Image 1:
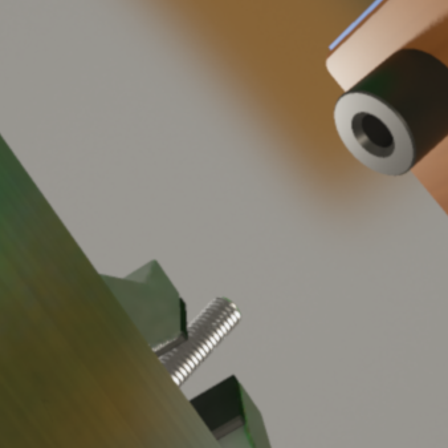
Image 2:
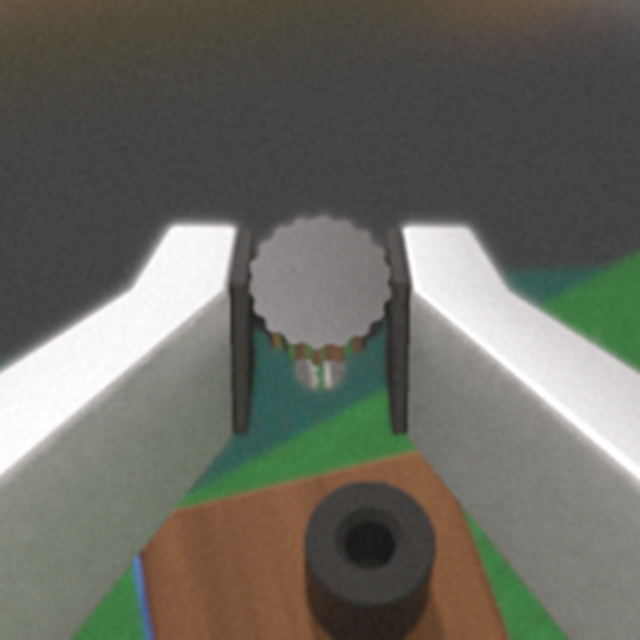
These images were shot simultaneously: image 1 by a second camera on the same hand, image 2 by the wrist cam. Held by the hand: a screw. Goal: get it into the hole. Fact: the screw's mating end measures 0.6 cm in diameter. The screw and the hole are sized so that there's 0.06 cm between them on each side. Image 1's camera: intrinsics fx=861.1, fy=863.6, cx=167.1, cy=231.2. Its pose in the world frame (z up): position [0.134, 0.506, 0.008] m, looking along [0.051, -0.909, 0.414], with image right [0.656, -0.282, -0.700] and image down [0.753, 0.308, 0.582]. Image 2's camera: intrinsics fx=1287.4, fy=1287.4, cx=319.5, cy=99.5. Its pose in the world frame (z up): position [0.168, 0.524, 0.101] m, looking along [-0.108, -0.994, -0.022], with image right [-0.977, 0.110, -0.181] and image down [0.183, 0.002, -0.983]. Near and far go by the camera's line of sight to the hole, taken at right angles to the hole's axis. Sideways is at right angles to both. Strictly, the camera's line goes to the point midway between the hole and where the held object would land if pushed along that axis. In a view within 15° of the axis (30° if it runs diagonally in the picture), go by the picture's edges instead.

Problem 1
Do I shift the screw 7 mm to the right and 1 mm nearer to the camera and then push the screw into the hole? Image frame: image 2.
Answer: Not yet. Swing the screw's rear end 12° further from the camera, pivoting on its leading end. Then make that move, and slide it straight in.
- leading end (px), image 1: (227, 309)
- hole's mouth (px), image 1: (372, 135)
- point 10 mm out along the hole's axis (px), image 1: (336, 166)
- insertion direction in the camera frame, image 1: [0.72, -0.59, 0.37]
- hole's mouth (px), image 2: (370, 540)
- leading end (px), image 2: (320, 366)
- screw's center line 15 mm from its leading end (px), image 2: (320, 316)
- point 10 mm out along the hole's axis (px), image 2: (372, 506)
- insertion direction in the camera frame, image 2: [0.00, 0.69, 0.72]
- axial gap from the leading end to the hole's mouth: 42 mm
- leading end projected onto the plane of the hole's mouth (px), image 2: (319, 530)
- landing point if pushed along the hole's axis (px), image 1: (386, 168)
